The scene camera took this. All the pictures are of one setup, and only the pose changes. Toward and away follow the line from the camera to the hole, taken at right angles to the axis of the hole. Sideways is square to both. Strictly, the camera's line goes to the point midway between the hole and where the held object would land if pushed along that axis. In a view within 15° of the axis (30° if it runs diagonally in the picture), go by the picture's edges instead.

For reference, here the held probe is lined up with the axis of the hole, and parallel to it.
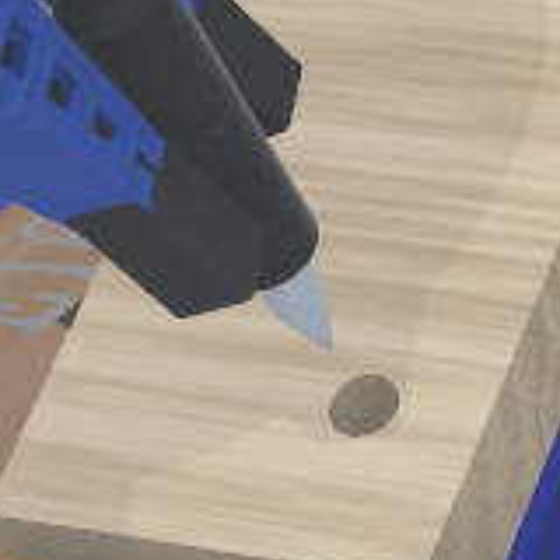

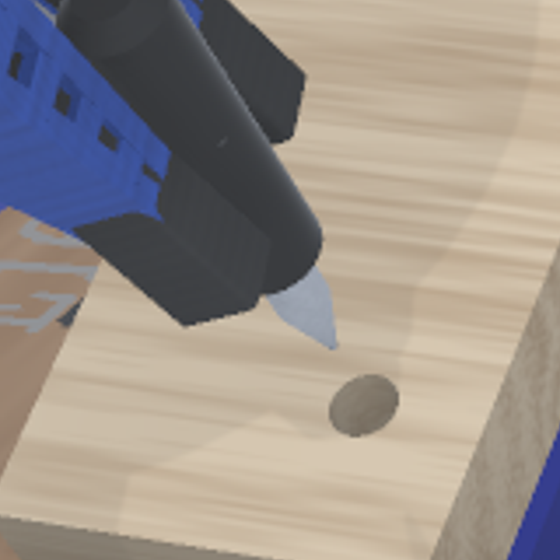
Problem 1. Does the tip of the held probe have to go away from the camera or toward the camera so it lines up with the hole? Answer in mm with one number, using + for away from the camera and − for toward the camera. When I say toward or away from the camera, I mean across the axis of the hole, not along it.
-2
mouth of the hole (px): [363, 405]
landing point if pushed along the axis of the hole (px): [357, 386]

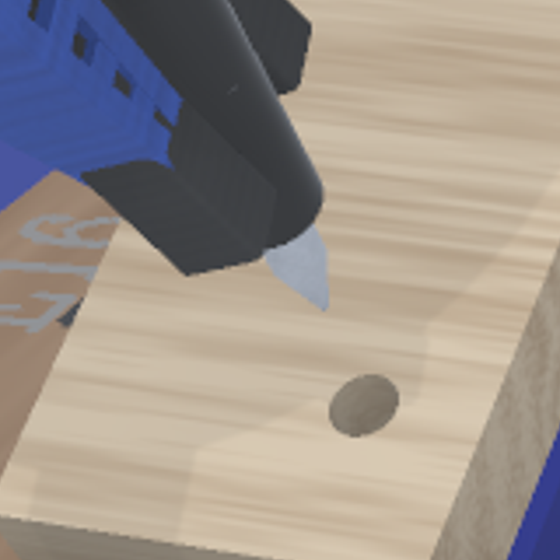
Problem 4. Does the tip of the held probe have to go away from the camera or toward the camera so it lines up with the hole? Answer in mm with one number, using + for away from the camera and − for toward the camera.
-2
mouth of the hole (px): [363, 405]
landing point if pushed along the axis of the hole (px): [370, 381]
